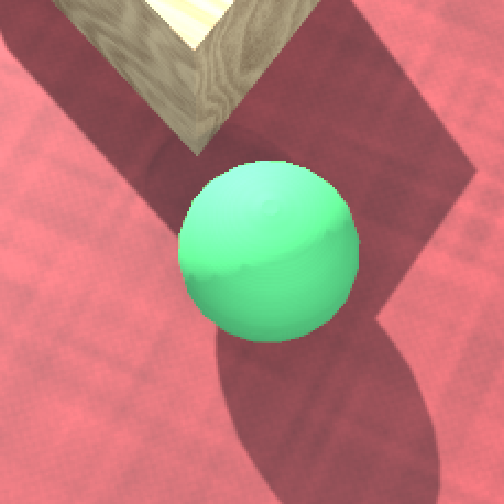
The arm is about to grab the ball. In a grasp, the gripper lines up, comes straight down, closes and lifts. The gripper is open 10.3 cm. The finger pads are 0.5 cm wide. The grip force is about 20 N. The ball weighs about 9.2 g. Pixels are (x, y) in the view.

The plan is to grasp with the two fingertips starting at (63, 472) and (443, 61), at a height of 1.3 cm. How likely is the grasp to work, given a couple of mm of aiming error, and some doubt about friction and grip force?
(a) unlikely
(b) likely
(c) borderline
b
